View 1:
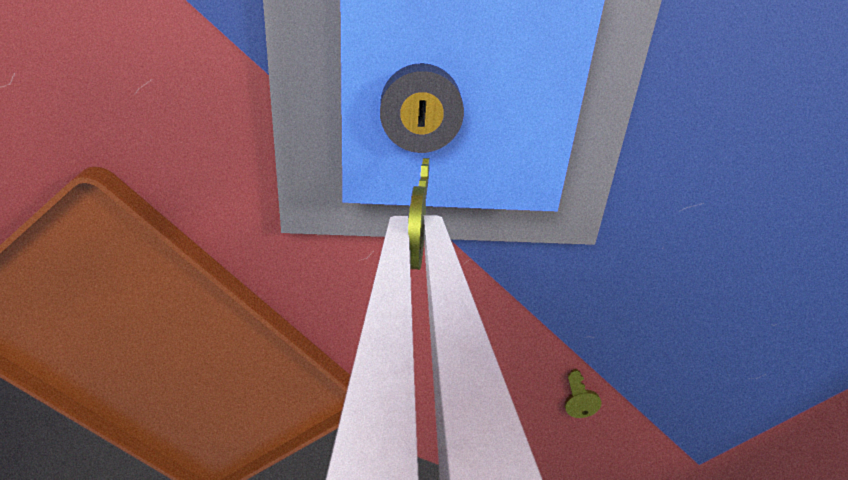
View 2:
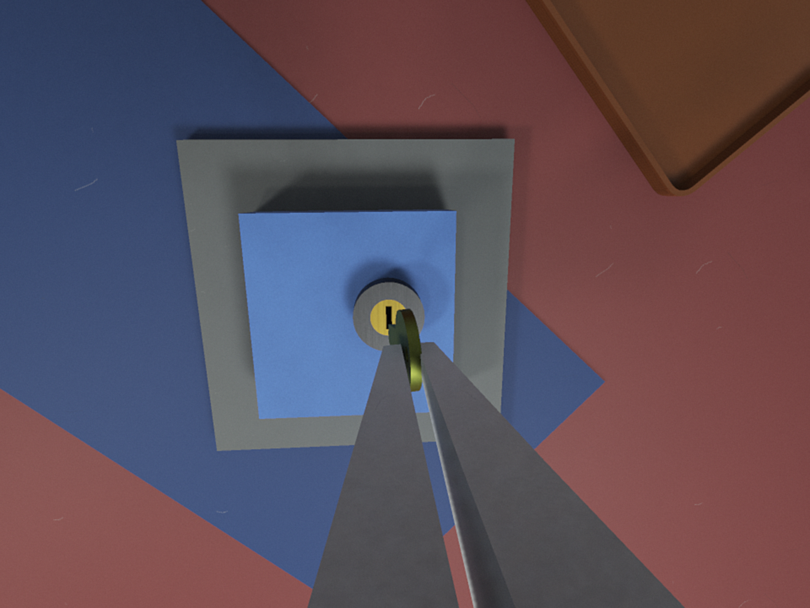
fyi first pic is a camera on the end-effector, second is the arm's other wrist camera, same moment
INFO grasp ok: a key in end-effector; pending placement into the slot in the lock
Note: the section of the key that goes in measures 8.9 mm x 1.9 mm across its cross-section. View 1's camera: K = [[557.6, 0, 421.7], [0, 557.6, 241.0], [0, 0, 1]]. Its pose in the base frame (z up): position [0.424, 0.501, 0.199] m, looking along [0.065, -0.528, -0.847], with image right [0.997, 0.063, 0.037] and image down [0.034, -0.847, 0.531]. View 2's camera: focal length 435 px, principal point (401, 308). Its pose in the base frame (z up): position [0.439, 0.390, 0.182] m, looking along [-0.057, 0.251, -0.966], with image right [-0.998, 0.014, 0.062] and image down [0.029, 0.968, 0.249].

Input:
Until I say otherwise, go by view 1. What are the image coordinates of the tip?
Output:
(426, 161)

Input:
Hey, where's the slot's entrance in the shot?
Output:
(422, 113)

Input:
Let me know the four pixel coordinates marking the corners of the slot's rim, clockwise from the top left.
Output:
(419, 99), (426, 100), (424, 127), (417, 126)

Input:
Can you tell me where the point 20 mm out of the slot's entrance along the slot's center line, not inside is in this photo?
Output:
(424, 135)

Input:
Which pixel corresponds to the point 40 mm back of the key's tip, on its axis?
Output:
(413, 256)

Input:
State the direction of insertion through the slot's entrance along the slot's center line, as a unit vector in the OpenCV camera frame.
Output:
[-0.04, -0.53, 0.85]

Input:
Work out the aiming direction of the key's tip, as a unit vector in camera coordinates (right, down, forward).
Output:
[0.09, -0.68, 0.73]

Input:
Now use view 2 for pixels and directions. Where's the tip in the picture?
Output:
(391, 337)

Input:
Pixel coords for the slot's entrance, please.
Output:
(388, 317)

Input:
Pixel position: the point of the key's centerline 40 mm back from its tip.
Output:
(416, 356)

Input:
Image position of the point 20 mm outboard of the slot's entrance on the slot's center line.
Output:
(390, 332)

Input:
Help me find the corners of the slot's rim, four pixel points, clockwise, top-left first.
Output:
(385, 306), (391, 306), (392, 329), (386, 329)

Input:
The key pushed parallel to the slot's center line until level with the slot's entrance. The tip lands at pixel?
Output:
(388, 310)

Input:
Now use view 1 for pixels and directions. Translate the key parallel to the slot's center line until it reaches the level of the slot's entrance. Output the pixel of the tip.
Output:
(422, 121)

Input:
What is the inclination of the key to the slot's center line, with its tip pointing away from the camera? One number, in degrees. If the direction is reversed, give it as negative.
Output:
-10

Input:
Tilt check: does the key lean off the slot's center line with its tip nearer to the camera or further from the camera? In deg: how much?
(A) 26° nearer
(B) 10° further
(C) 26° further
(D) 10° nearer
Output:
D

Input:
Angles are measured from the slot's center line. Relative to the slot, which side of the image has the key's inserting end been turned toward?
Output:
Right

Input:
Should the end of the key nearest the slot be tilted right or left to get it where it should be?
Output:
left

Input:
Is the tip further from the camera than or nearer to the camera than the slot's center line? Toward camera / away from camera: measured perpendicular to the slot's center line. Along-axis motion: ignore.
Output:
Further

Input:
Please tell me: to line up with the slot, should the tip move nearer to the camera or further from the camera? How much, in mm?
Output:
Nearer, 2.9 mm

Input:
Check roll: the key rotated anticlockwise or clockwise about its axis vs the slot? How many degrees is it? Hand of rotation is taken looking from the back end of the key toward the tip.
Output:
Anticlockwise, 3°

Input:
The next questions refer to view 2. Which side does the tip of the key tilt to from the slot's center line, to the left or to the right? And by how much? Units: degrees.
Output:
Left, 7°

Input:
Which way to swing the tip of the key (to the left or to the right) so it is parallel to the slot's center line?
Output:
Right
